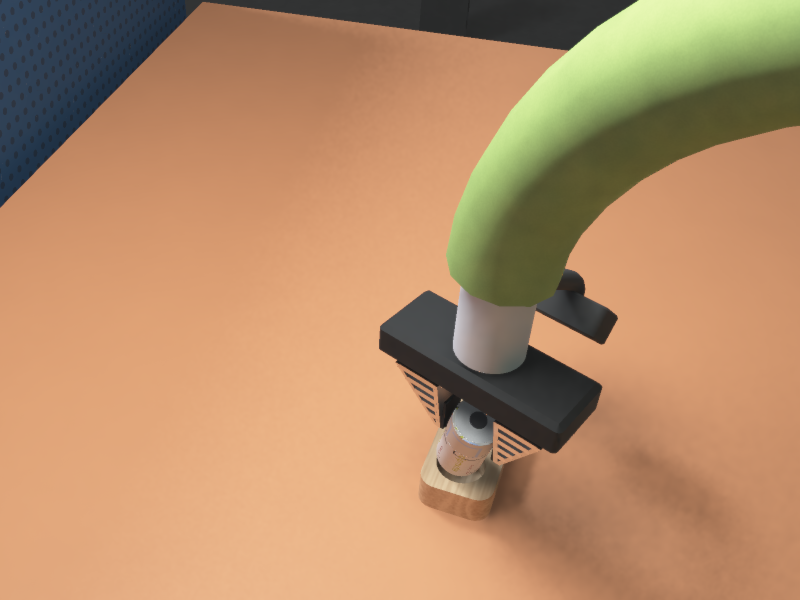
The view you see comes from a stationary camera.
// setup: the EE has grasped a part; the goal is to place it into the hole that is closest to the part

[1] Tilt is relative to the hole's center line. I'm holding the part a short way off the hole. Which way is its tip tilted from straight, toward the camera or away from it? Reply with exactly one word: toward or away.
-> away
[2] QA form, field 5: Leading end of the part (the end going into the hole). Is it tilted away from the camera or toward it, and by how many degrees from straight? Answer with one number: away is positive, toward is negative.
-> 20°
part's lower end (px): [459, 453]
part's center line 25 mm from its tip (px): [467, 440]
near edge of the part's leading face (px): [454, 475]
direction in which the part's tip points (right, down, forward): [-0.13, 0.49, 0.86]
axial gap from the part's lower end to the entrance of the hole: 8.7 mm
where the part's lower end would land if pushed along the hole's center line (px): [458, 461]
